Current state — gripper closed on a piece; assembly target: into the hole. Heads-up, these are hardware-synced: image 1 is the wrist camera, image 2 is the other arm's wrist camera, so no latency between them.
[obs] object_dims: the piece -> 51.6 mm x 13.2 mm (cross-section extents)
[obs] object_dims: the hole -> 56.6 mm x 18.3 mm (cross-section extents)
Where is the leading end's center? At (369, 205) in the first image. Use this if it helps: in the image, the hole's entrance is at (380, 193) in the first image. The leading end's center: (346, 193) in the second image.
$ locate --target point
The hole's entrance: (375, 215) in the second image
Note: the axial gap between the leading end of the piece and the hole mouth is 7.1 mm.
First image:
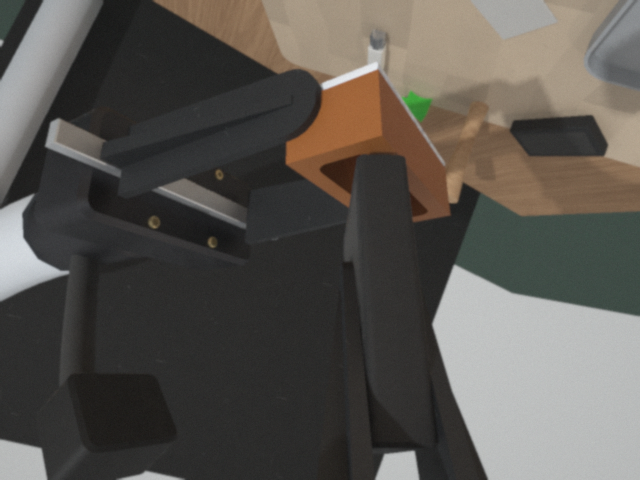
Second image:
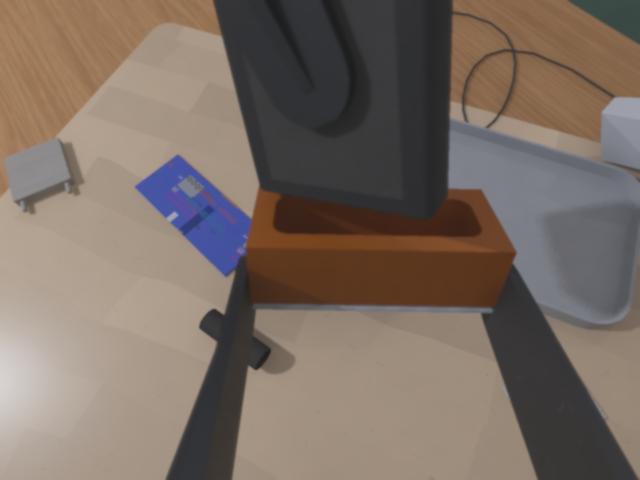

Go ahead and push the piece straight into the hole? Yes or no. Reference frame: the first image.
No. Tilt the piece's back end 11 degrees away from the viewer, pivoting on its leading end. Turn it 32 degrees anticlockwise, as seen from its back end. Shift the piece 3.7 mm to the right and 7.8 mm away from the viewer. Then slide it straight in.
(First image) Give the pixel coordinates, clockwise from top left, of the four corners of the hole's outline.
(313, 167), (370, 151), (430, 213), (386, 222)
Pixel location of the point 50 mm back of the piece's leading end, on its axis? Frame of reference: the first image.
(379, 364)
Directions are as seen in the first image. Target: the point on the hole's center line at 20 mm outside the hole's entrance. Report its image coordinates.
(383, 249)
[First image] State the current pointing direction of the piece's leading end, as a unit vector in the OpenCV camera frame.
[0.00, -0.88, 0.47]
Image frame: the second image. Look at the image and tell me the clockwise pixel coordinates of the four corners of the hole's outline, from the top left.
(276, 195), (467, 199), (486, 237), (271, 233)
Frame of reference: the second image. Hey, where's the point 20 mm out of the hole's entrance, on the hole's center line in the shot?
(384, 149)
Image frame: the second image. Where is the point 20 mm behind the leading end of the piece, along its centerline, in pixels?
(337, 120)
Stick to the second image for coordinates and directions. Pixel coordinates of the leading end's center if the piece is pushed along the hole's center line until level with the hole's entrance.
(344, 215)
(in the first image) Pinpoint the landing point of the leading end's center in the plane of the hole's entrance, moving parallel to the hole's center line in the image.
(368, 184)
